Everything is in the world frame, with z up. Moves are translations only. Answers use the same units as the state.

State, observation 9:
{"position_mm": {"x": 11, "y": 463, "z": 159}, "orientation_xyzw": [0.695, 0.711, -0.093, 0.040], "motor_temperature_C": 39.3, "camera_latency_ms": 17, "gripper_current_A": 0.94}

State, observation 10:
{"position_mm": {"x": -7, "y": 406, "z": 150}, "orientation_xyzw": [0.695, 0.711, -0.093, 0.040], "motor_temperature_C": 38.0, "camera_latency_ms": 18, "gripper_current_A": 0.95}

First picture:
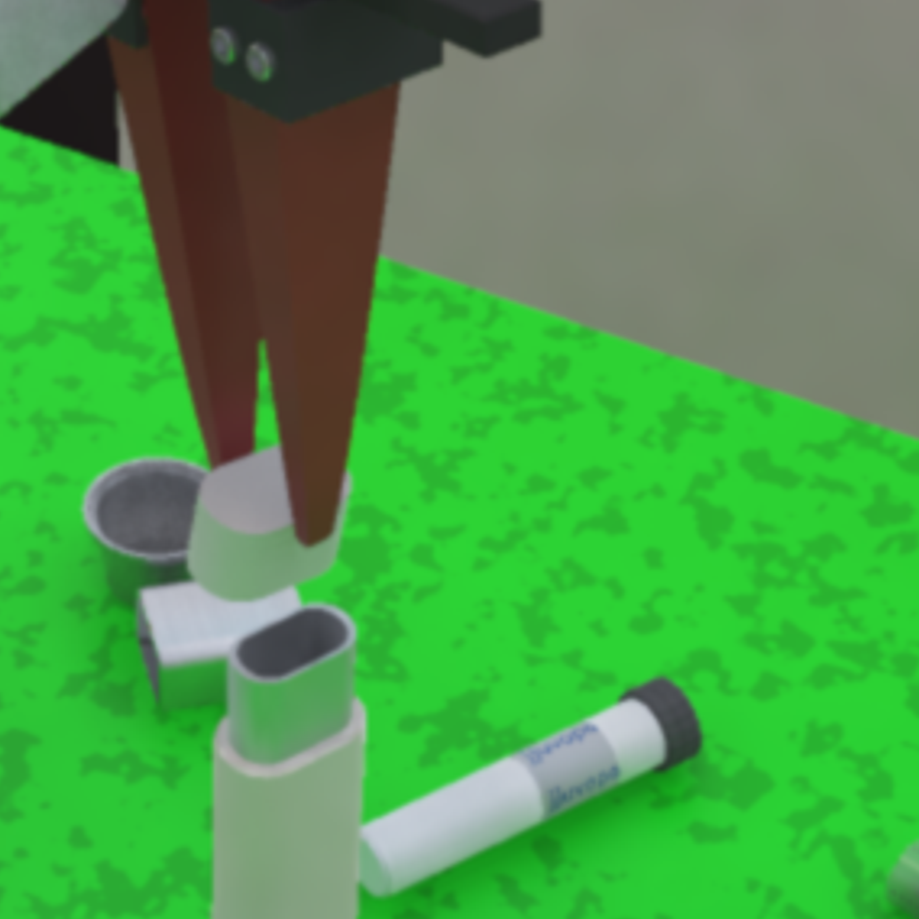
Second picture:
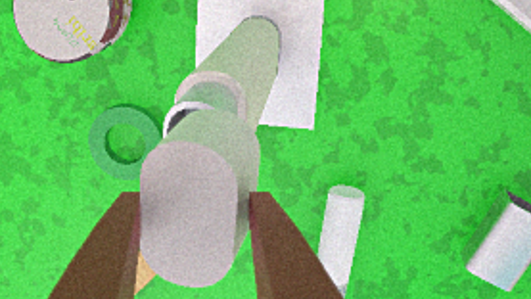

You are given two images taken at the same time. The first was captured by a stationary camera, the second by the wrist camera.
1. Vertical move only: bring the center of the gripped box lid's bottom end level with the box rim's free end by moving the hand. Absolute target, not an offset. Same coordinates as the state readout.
{"x": -7, "y": 406, "z": 136}
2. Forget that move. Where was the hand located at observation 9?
{"x": 11, "y": 463, "z": 159}
